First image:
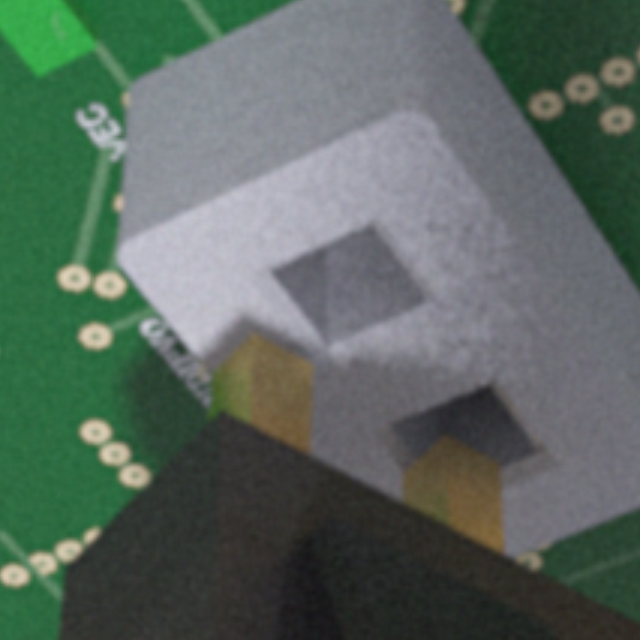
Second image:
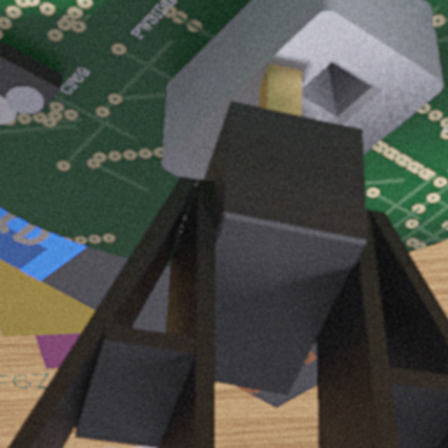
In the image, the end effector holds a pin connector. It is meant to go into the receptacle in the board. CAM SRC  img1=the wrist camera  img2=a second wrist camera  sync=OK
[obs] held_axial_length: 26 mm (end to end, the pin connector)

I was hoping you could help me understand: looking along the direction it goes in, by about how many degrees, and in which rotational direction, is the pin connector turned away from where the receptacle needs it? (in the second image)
23° counterclockwise
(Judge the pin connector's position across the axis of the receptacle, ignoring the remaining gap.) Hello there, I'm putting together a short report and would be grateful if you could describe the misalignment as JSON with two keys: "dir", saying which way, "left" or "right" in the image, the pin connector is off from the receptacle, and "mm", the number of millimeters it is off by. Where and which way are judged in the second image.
{"dir": "left", "mm": 3.5}
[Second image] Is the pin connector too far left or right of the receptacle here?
left
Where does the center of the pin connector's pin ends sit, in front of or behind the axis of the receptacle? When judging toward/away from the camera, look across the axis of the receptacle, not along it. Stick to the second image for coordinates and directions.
In front
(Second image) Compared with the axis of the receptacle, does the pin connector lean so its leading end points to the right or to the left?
Right
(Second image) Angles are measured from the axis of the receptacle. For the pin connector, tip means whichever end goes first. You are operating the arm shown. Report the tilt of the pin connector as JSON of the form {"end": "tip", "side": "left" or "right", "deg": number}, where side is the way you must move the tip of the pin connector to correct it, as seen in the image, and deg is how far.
{"end": "tip", "side": "left", "deg": 2}
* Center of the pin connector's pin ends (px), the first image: [358, 419]
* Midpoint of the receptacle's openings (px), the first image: [409, 374]
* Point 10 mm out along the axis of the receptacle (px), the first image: [417, 518]
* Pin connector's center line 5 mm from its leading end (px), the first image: [358, 492]
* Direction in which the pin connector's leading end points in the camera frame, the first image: [0.00, -0.75, 0.66]
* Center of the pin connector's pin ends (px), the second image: [265, 119]
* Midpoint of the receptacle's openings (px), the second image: [298, 126]
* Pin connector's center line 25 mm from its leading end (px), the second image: [259, 303]
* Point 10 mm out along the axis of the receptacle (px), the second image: [301, 194]
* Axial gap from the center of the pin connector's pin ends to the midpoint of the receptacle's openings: 0.2 mm
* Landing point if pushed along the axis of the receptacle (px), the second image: [265, 117]
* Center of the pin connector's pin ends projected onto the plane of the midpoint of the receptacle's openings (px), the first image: [358, 416]
